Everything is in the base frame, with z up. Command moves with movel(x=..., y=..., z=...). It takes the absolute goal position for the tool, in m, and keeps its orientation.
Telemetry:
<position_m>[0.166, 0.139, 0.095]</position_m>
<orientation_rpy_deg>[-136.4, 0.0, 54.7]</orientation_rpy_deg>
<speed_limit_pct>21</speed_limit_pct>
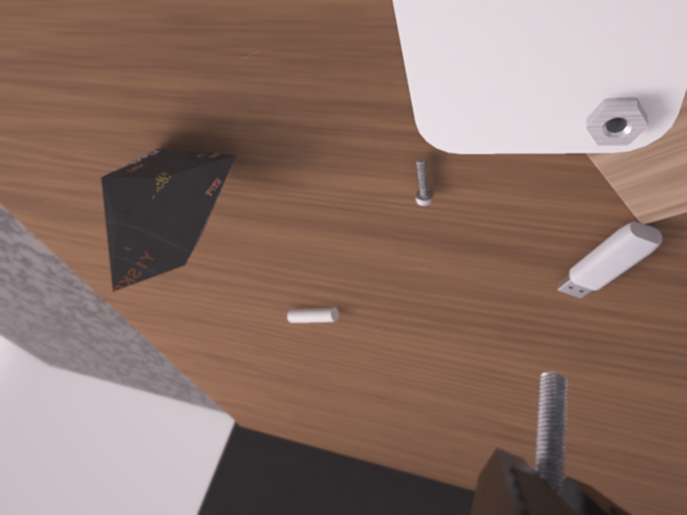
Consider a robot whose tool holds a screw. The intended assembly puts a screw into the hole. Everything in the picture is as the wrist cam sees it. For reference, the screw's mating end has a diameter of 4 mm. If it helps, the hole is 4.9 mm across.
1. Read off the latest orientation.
[-136.4, 0.0, 54.7]
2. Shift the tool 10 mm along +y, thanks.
movel(x=0.166, y=0.149, z=0.095)
